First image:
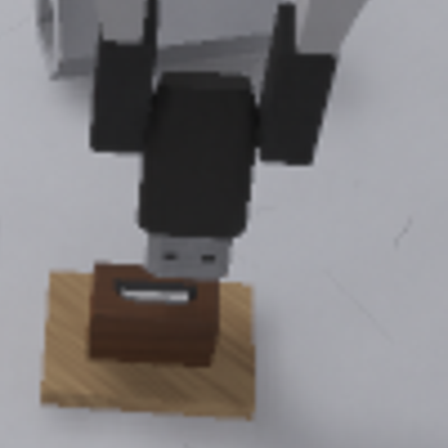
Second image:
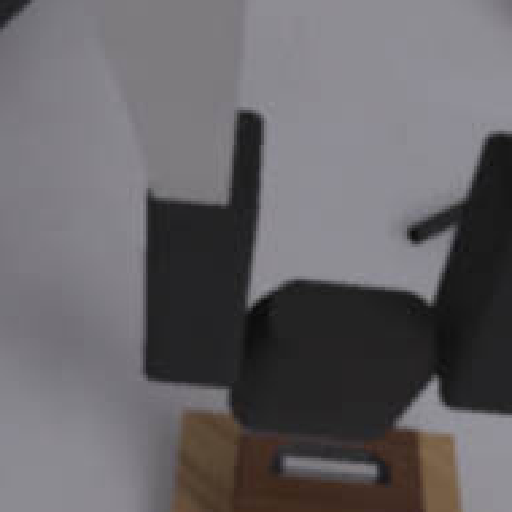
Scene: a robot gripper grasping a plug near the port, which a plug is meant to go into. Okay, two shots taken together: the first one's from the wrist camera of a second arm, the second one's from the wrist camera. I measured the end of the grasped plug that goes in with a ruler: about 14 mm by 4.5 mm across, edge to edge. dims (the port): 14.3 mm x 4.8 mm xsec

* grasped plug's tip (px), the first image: (186, 273)
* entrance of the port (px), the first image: (156, 292)
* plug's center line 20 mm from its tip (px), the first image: (197, 166)
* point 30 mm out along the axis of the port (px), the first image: (174, 170)
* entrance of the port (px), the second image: (331, 462)
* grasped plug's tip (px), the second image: (300, 421)
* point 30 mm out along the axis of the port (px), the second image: (372, 303)
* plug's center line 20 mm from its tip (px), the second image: (326, 370)
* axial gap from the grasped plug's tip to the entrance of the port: 6.6 mm
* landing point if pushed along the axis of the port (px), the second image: (293, 451)
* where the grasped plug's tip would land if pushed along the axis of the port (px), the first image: (182, 298)

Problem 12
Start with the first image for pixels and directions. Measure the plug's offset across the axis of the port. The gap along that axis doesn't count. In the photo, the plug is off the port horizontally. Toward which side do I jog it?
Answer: The left side

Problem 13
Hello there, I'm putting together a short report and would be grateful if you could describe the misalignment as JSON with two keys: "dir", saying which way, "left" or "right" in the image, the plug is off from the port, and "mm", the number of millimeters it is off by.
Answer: {"dir": "right", "mm": 4.6}

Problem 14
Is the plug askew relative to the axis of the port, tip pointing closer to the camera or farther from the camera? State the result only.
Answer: closer

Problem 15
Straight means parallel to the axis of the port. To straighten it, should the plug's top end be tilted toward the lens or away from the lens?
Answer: Toward the lens, 19 degrees.

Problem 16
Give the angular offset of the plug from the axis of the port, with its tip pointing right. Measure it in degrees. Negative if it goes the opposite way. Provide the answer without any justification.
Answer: 3

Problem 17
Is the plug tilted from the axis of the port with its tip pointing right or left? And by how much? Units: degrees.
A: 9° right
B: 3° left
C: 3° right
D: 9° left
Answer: C
